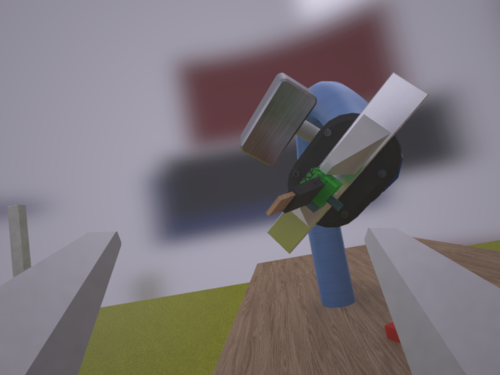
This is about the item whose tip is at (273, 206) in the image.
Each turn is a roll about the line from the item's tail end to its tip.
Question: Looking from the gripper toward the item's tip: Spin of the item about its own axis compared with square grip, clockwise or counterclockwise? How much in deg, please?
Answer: 0°
